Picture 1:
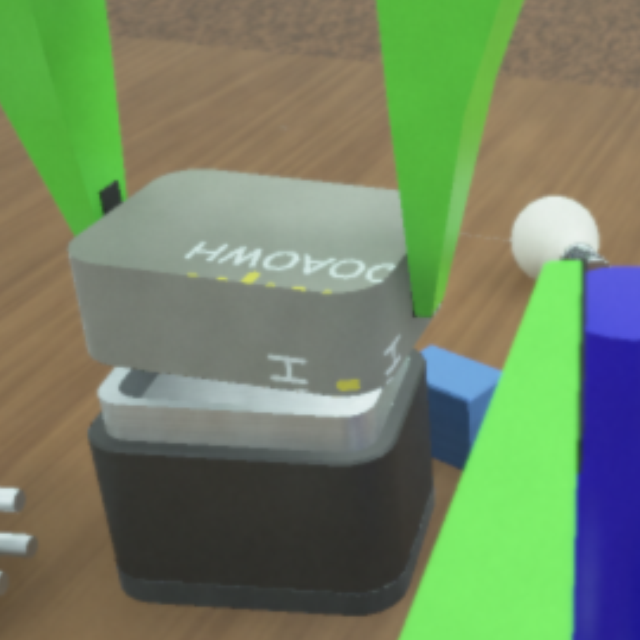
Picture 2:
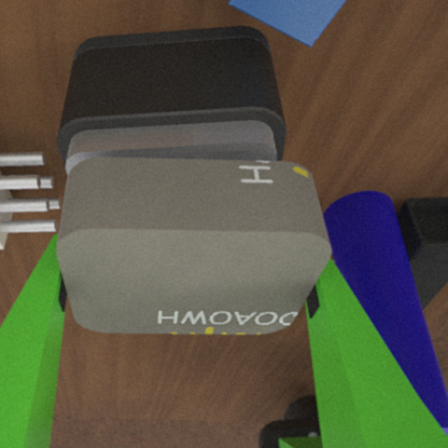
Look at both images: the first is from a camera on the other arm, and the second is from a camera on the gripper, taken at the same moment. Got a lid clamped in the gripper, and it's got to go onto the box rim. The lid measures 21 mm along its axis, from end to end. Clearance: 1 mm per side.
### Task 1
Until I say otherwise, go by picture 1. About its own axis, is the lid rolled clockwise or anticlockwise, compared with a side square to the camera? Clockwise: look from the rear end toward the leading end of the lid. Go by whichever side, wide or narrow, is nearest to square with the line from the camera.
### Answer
clockwise
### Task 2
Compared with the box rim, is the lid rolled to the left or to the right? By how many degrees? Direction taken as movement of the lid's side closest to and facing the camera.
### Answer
left, 7°
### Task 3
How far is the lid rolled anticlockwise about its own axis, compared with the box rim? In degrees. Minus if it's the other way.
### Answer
-7
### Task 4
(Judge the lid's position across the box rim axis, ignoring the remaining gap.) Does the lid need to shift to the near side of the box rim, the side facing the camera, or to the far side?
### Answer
far
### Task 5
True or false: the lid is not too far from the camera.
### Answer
True
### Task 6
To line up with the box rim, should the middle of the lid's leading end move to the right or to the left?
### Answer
left
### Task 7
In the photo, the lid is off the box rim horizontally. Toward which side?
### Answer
The right side
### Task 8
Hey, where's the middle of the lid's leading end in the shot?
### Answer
[273, 323]
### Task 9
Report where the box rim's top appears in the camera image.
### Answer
[260, 356]
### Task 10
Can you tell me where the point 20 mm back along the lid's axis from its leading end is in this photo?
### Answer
[263, 231]
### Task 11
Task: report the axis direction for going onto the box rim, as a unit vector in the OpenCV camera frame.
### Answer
[-0.02, 0.86, 0.51]
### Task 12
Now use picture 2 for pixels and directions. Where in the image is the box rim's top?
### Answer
[173, 204]
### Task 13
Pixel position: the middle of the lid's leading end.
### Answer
[186, 224]
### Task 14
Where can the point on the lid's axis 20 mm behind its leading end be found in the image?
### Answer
[189, 286]
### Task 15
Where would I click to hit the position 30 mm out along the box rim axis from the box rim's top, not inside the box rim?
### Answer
[173, 294]
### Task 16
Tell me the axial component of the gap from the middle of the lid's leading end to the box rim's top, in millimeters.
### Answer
8 mm
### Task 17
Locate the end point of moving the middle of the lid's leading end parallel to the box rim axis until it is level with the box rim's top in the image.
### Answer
[185, 203]
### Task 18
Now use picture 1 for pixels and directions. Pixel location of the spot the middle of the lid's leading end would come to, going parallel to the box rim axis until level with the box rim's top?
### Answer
[277, 357]
